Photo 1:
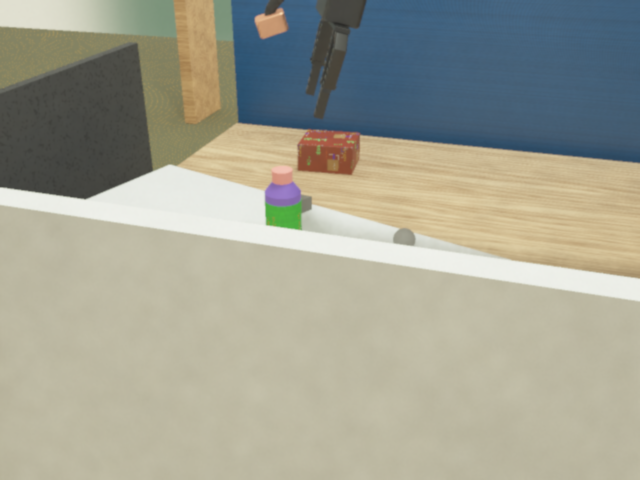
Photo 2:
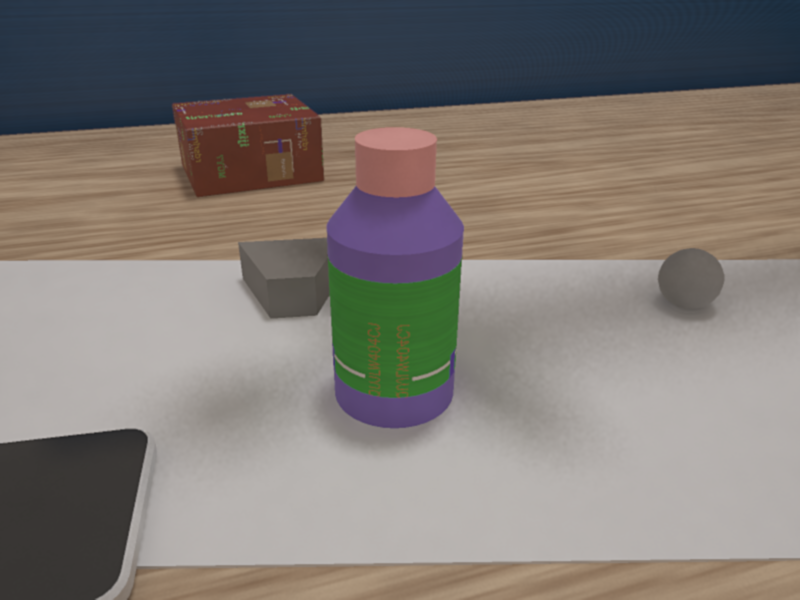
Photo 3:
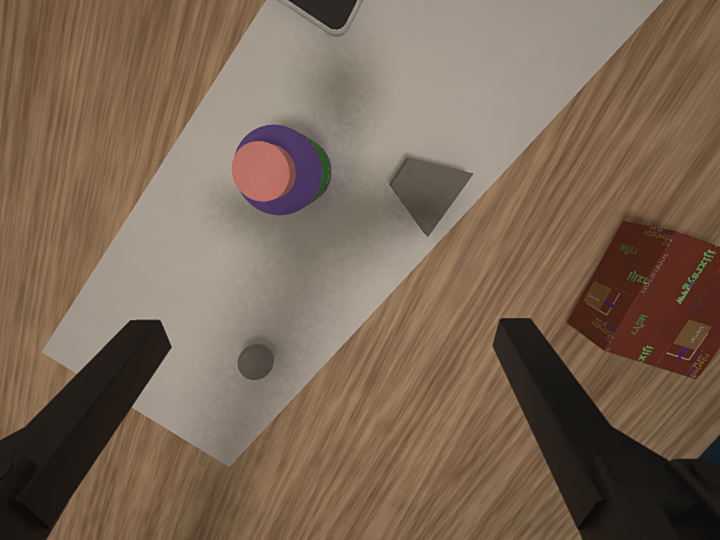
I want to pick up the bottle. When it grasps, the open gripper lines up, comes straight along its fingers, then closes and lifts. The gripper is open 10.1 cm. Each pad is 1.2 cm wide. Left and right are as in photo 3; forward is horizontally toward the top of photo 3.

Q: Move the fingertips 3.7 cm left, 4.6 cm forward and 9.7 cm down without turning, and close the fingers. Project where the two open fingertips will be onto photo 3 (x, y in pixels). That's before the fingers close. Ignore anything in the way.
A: (185, 175) and (369, 174)

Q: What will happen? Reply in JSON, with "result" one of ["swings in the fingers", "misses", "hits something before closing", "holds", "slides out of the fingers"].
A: {"result": "holds"}

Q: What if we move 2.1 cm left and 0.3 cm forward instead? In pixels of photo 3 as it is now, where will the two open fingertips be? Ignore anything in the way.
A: (97, 325) and (428, 323)

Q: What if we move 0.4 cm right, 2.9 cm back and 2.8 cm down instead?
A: (224, 366) and (469, 365)

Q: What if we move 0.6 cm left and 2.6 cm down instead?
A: (188, 302) and (452, 301)

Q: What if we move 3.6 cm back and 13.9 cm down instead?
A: (280, 289) and (417, 289)
